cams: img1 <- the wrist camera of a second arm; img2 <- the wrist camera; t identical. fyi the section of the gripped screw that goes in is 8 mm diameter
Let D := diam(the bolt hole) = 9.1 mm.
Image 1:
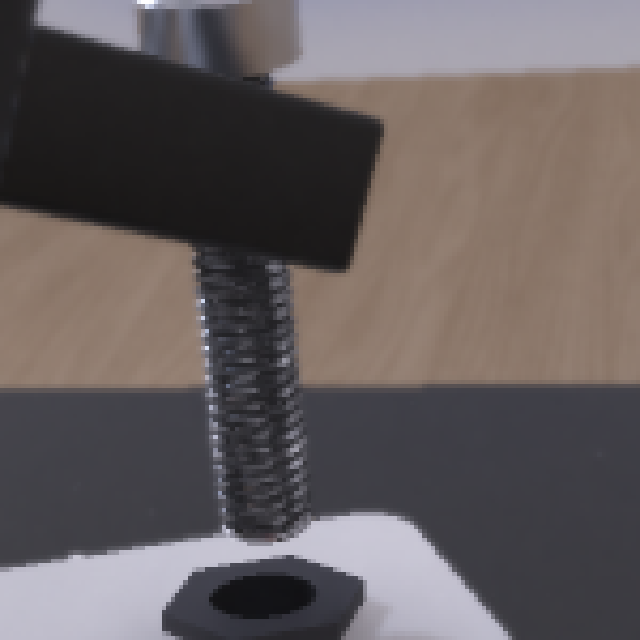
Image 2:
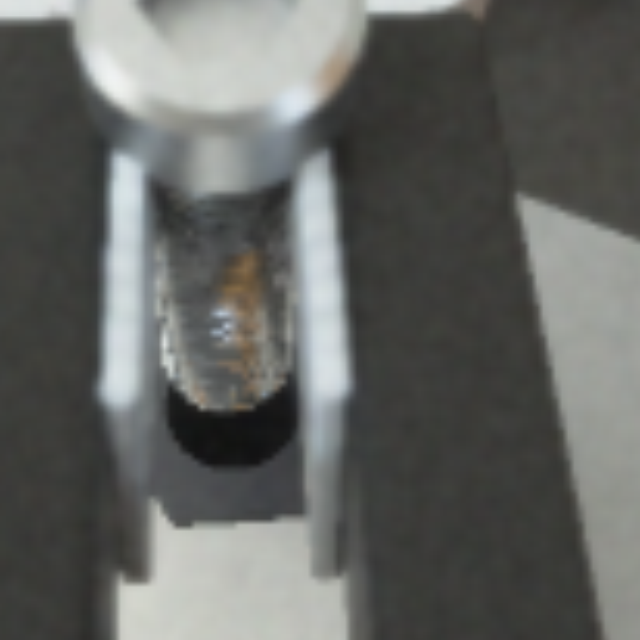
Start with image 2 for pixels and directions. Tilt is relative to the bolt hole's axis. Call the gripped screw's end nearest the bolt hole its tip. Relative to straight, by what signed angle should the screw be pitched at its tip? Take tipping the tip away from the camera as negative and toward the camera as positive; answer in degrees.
+4°
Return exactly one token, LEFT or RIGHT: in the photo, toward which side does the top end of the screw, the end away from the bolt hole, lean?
RIGHT
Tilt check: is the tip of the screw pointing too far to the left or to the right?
left
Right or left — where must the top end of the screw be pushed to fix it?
It must be pushed to the left.
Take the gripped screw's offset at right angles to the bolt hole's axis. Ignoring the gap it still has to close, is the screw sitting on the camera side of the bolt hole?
No
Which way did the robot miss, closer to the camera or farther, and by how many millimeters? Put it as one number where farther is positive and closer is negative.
+1.1 mm
